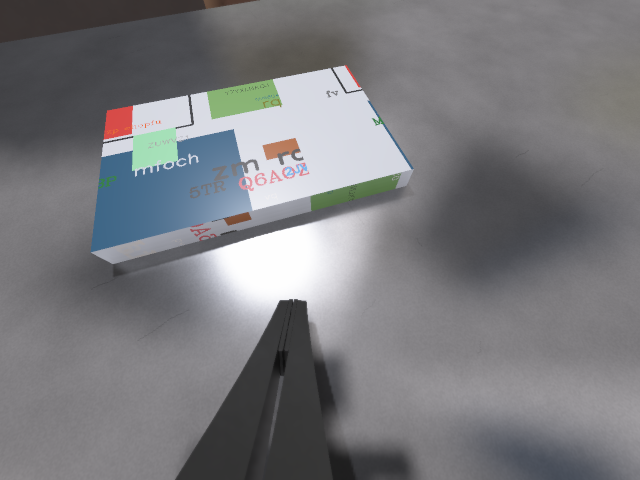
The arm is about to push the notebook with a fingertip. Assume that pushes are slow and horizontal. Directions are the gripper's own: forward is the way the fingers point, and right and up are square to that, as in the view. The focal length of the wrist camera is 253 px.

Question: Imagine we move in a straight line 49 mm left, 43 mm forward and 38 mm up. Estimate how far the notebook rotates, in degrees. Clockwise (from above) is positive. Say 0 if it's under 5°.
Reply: 20
